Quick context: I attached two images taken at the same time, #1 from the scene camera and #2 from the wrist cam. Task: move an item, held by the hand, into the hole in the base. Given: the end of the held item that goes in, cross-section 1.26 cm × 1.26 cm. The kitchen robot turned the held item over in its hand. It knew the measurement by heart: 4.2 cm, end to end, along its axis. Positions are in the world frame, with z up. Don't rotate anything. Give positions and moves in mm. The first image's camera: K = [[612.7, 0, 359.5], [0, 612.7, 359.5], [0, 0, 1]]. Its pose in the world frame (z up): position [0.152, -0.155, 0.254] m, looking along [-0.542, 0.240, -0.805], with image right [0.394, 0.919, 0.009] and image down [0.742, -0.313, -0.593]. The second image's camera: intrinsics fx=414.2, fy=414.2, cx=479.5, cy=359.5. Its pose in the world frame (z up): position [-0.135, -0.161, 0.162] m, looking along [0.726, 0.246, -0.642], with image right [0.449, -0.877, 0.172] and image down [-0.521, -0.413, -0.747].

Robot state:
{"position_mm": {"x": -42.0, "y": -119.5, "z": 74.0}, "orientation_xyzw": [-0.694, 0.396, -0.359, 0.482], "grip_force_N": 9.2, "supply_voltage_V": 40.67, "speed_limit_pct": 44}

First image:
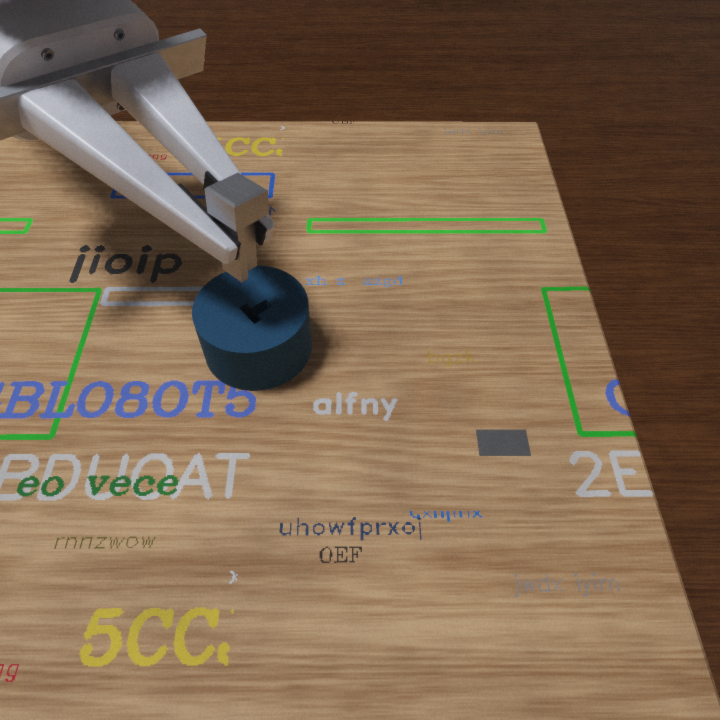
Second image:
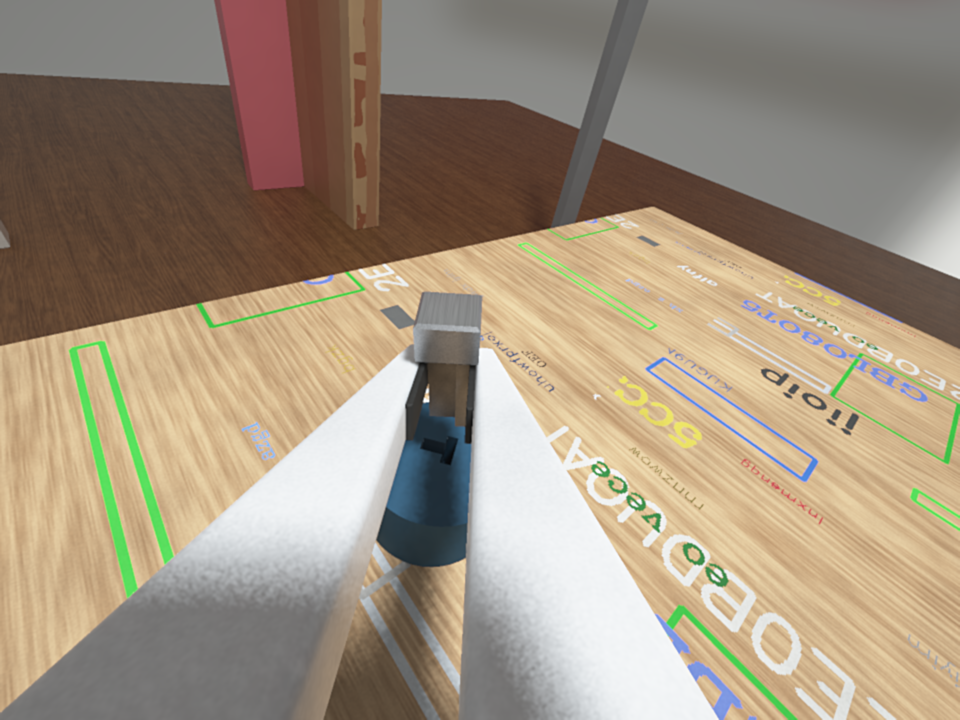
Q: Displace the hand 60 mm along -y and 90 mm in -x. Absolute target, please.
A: {"x": -132.0, "y": -179.5, "z": 74.0}

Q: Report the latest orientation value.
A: [-0.694, 0.396, -0.359, 0.482]

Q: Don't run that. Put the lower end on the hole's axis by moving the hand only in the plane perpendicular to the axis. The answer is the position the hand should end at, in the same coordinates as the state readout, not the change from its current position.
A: {"x": -39.1, "y": -116.7, "z": 74.0}
